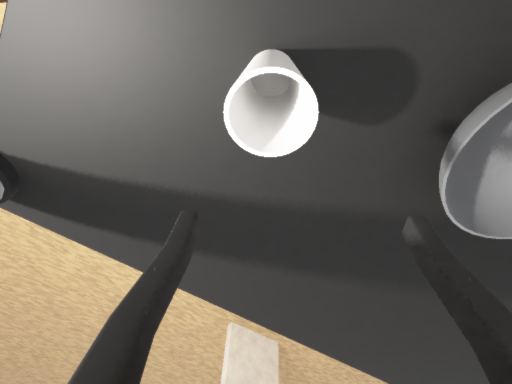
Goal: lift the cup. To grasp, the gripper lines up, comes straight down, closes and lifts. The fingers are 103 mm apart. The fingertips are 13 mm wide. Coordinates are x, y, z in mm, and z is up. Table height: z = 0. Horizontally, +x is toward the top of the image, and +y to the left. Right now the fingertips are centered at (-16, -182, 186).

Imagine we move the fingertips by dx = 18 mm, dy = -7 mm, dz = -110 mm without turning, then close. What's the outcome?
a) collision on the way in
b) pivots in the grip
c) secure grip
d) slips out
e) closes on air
a

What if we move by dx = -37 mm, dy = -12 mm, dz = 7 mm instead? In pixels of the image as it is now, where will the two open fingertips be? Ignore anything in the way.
(224, 276) and (409, 281)

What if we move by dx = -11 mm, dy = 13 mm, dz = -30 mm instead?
(190, 199) and (359, 202)

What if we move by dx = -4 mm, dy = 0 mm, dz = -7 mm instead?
(202, 216) and (397, 221)
